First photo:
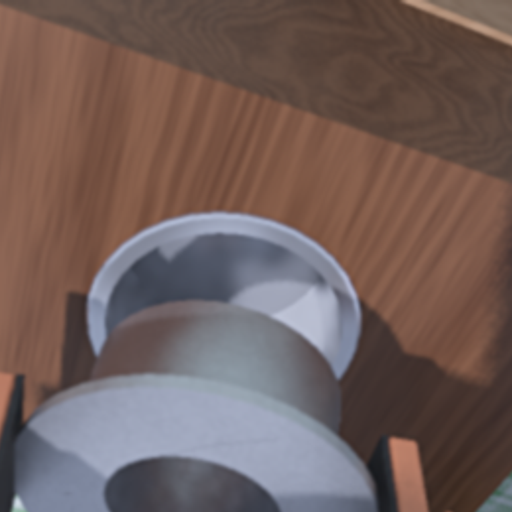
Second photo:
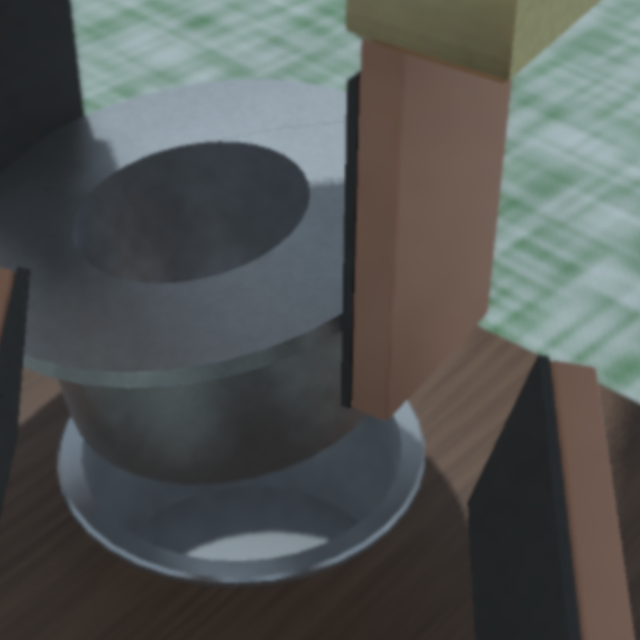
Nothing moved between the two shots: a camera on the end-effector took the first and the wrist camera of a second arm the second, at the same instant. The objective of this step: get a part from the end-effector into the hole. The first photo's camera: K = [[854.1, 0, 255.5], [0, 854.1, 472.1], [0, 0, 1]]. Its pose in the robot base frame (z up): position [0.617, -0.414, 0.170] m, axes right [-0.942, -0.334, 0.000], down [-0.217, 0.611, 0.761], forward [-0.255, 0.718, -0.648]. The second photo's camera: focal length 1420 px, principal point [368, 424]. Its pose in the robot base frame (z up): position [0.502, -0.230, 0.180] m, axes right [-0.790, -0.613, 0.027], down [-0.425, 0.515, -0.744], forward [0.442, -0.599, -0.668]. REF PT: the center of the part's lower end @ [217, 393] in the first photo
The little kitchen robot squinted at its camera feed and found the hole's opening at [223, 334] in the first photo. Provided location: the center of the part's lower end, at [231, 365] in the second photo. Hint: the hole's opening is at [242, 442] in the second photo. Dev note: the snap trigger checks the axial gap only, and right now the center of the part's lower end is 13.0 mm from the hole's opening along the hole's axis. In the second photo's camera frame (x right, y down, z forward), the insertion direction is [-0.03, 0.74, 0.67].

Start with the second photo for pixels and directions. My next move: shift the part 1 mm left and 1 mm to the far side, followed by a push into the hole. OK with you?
Not yet. That move goes the wrong way. Tilt the part's back end 9 degrees right, pivoting on its leading end. Move the part 1 mm right and 1 mm to the far side. Then guide it straight in.
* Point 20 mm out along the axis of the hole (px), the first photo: [220, 421]
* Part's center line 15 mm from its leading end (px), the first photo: [201, 469]
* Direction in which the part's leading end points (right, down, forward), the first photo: [0.13, -0.80, 0.58]
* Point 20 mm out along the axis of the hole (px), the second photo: [237, 313]
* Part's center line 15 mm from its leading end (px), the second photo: [205, 262]
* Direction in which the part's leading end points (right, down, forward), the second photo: [0.13, 0.72, 0.68]
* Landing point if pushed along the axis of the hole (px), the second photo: [235, 446]
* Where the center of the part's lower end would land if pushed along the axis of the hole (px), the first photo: [220, 338]
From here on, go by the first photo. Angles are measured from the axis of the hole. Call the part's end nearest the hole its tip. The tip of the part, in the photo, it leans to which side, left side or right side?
right
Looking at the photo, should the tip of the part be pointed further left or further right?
It should be pointed further left.
